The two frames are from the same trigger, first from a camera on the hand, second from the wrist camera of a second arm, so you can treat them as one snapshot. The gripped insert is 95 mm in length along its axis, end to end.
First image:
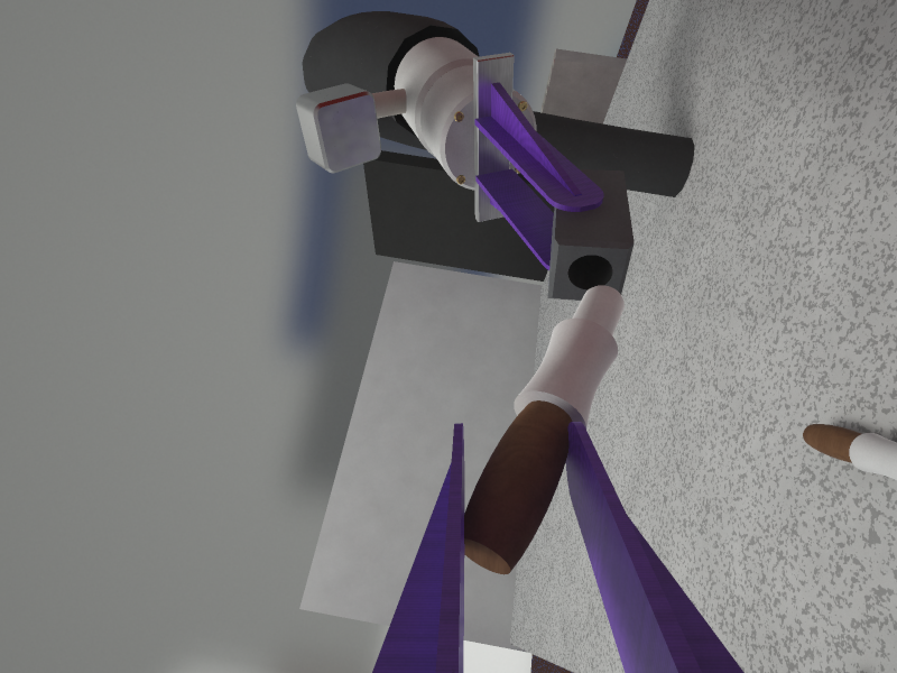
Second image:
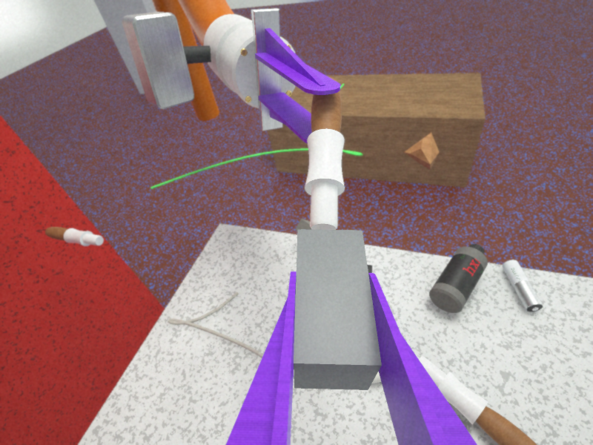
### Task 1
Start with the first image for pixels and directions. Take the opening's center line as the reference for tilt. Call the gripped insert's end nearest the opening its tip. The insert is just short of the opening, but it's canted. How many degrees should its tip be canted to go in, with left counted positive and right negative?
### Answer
+18°
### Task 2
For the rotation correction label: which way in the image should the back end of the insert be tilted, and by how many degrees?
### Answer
Right, 18°
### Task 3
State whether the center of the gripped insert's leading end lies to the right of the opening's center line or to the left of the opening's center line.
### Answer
Right
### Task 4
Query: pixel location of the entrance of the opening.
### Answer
(590, 272)
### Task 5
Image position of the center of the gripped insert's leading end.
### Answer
(604, 300)
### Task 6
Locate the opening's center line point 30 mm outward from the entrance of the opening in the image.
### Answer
(591, 329)
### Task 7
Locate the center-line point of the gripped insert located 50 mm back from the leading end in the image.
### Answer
(553, 408)
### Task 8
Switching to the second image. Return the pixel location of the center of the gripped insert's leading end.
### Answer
(323, 228)
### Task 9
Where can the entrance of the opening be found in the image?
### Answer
(325, 247)
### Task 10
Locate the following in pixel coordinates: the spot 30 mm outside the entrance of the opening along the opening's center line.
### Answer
(323, 200)
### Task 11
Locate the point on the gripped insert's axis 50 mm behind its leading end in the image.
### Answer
(325, 145)
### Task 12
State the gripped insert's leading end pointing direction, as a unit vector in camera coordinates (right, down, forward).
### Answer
[-0.06, 0.91, -0.40]
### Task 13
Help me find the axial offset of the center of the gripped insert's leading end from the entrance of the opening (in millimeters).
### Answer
15.0 mm
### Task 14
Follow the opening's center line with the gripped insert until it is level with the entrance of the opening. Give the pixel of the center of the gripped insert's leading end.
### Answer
(324, 253)
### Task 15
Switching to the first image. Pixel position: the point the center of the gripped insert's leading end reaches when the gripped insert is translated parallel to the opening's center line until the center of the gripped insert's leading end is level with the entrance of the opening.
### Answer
(603, 273)
